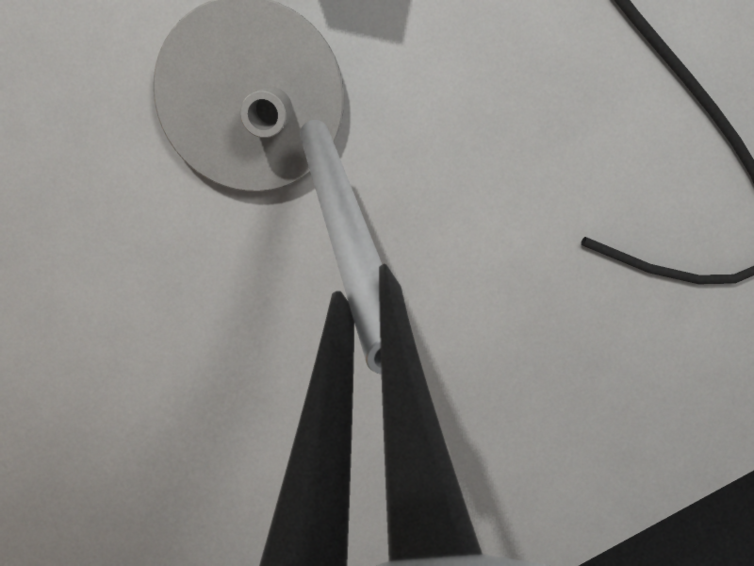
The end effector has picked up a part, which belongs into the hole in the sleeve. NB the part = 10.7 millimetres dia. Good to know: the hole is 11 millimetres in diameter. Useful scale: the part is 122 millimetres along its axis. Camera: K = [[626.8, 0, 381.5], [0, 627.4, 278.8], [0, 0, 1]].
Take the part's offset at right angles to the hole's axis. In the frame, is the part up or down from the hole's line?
It's down from the line in the frame.
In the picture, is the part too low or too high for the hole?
It's too low in the picture.
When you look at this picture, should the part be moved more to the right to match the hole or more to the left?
left
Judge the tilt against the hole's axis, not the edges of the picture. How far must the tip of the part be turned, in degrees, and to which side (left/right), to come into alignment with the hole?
11 degrees, right
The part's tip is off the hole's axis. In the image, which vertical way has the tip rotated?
Up
